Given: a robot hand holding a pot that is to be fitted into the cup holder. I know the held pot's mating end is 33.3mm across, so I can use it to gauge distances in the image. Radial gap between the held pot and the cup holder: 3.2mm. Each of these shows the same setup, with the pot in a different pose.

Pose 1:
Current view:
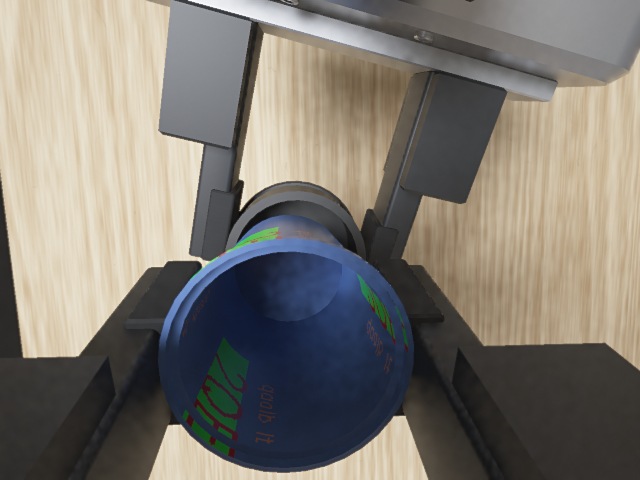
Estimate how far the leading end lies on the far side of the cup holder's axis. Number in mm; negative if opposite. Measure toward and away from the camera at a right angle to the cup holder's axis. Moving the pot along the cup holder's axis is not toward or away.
-0.2
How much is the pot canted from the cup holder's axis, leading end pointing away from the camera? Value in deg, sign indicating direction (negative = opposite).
1.1

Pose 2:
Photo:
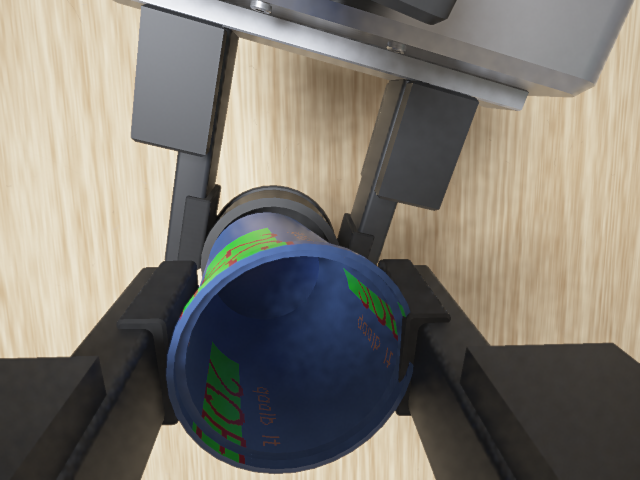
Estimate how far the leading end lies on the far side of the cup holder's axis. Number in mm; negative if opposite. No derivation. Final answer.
-3.0
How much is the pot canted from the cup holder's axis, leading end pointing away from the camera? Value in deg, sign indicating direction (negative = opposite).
0.8
